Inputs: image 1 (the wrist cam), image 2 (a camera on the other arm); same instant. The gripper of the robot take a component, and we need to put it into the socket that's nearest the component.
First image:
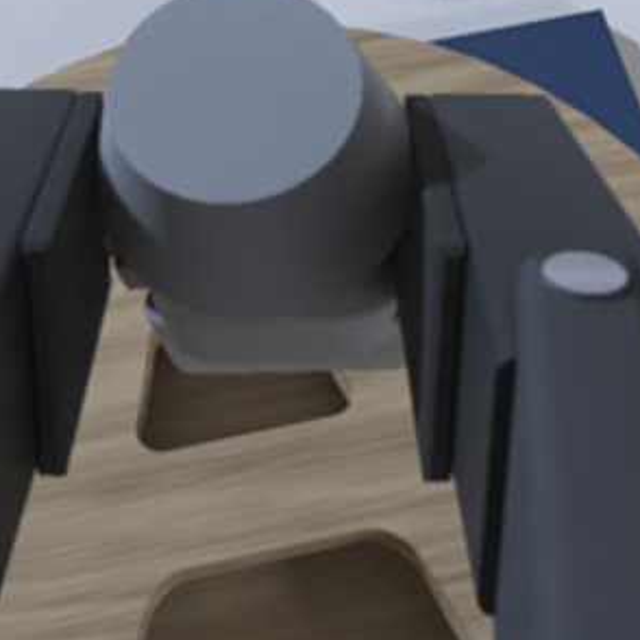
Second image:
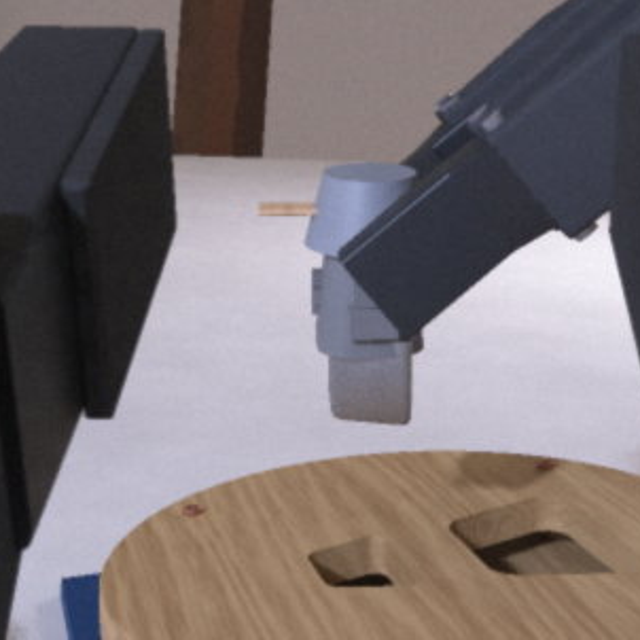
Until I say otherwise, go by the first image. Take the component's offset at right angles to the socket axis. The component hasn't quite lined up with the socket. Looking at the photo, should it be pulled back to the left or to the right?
It should be pulled back to the left.
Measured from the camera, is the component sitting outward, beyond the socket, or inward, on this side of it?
Inward
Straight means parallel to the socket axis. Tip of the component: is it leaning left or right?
Right.
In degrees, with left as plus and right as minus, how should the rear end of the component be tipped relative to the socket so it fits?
-6°
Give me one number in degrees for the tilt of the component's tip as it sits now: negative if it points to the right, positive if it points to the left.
-6°
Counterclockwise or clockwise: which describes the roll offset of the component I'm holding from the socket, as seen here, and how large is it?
Clockwise, 13°.
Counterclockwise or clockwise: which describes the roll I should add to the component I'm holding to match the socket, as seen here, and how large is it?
Counterclockwise, 13°.
